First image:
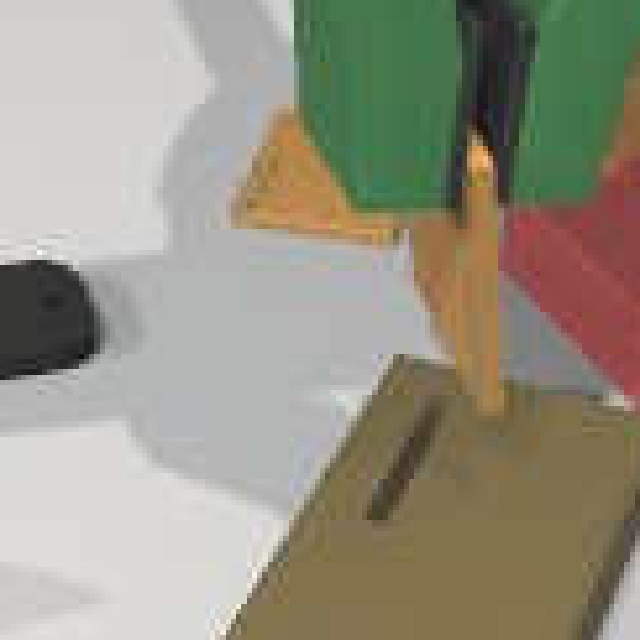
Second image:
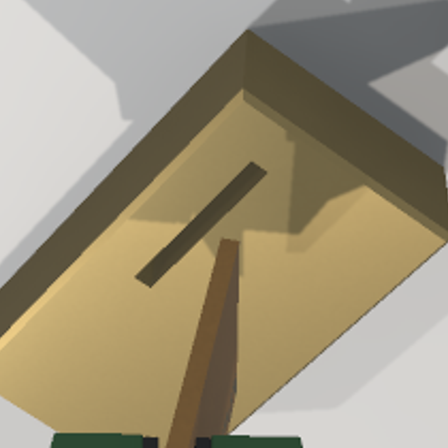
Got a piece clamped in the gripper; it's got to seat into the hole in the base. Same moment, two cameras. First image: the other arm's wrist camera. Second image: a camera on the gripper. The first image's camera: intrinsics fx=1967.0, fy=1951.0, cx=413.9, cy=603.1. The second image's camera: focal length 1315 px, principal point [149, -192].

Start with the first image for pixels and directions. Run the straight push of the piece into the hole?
No. Swing the piece's rear end 6° right and 6° away from the camera, pivoting on its leading end. Turn it 37° clockwise, as seen from its rear end. Shift the piece 4.3 mm left and 1.5 mm towards the camera. Then push it straight in.
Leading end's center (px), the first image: [456, 345]
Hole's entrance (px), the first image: [410, 457]
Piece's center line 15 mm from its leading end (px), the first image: [450, 236]
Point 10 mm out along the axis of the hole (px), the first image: [414, 386]
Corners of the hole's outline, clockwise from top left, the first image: [433, 394], [454, 399], [385, 524], [362, 518]
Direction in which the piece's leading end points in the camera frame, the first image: [0.06, 0.66, 0.75]
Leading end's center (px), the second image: [229, 315]
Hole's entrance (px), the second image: [199, 226]
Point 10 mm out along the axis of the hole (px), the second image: [193, 282]
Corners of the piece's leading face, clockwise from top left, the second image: [221, 236], [239, 239], [237, 389], [219, 386]
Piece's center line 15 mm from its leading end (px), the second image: [203, 424]
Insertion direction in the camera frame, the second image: [0.11, -0.39, 0.92]
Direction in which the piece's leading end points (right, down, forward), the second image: [0.24, -0.44, 0.87]
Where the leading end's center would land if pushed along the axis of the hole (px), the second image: [235, 229]
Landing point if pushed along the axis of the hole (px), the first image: [448, 451]
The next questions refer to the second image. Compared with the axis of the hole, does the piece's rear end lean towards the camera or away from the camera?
Away
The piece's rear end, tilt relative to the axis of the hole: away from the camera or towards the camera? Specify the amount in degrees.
Away, 4°
